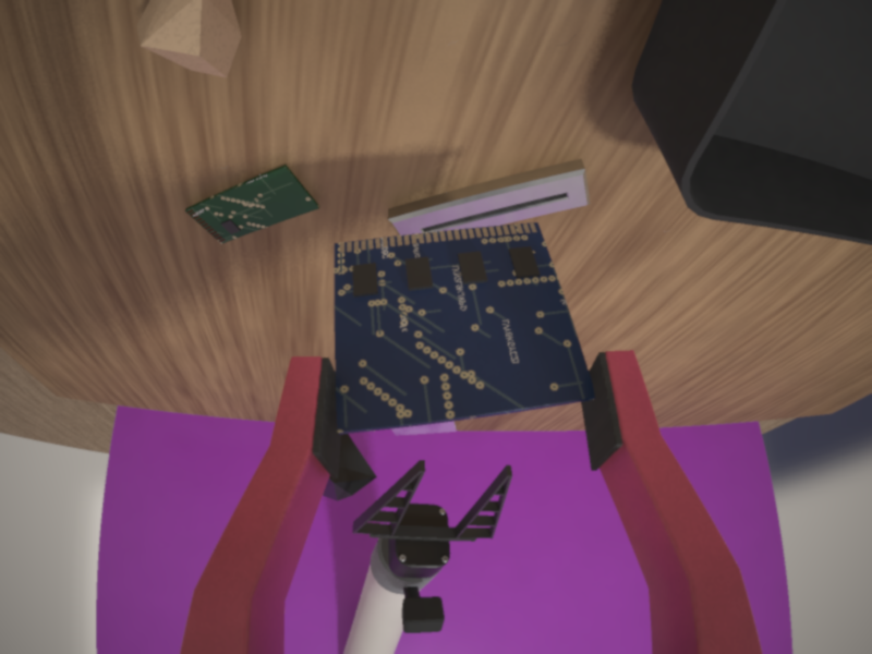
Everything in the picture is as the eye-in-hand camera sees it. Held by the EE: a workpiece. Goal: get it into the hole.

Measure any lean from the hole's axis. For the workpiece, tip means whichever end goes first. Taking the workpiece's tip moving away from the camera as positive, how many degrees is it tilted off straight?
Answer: 4°
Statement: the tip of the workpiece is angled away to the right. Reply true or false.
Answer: false
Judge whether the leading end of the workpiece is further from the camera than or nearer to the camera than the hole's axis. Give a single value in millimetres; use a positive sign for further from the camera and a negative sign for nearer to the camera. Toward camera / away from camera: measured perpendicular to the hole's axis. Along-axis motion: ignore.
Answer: -38.6
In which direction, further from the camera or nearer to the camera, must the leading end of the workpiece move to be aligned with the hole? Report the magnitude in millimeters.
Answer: further, 38.6 mm
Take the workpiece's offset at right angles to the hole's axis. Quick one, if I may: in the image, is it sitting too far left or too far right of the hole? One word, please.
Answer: left
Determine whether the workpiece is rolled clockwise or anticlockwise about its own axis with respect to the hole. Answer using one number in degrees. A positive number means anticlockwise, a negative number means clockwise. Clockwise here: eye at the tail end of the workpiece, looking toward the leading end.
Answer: -19
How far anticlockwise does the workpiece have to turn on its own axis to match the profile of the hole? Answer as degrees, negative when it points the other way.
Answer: 19
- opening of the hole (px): (493, 213)
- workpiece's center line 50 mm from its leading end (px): (467, 396)
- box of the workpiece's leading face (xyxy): [337, 222, 534, 246]
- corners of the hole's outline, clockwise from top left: (421, 229), (566, 193), (567, 198), (424, 233)
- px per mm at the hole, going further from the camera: 1.7
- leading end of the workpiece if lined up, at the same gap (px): (505, 297)
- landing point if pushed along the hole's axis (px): (432, 144)
